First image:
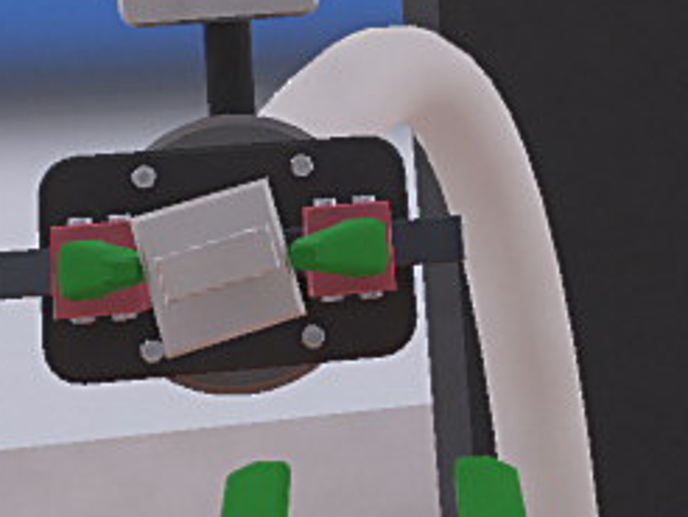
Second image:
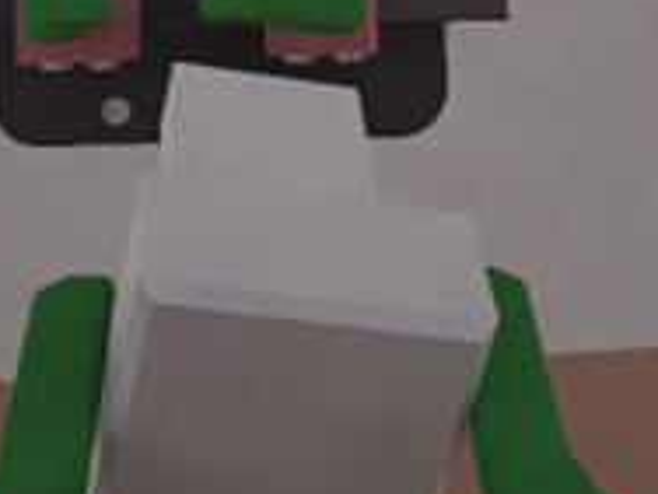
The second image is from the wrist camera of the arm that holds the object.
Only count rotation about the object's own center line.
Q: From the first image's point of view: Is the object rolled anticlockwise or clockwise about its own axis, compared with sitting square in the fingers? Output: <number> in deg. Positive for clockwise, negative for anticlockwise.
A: -12.6

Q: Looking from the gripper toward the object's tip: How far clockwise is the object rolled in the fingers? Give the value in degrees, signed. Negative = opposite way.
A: 12.6

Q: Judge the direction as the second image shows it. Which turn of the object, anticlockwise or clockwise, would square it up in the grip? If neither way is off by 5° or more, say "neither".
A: anticlockwise
